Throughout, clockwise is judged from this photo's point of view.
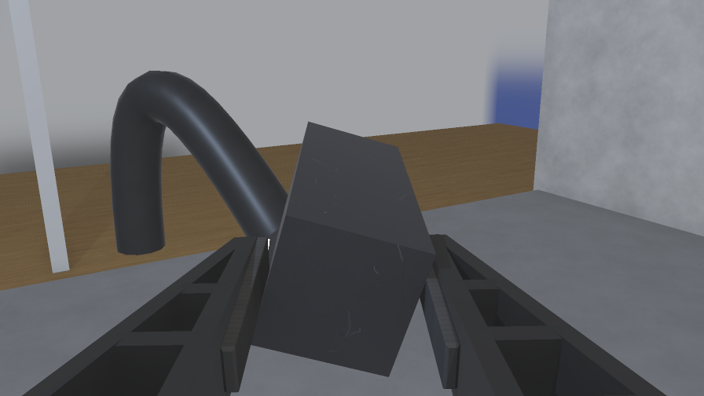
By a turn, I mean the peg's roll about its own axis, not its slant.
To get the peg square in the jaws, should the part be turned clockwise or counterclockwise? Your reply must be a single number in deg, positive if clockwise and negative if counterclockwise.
-17

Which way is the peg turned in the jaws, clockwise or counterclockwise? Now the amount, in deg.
clockwise, 17°
